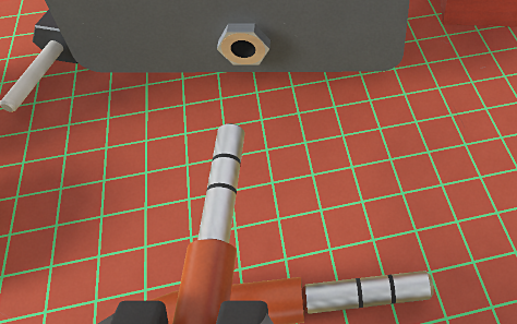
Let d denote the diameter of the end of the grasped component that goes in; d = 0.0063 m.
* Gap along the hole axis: 24.4 mm
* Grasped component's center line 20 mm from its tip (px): (219, 205)
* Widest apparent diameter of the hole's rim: 25 px
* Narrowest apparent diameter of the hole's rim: 18 px
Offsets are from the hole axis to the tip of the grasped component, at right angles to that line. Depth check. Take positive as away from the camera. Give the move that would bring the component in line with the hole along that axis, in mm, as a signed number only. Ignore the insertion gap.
-2.5
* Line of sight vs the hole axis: 45.2°
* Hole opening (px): (243, 49)
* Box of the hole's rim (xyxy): [230, 40, 255, 57]
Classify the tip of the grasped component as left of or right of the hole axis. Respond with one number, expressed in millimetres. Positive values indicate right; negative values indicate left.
0.4
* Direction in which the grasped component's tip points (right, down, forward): [0.00, -0.75, 0.66]
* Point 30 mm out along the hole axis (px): (227, 141)
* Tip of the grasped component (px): (231, 128)
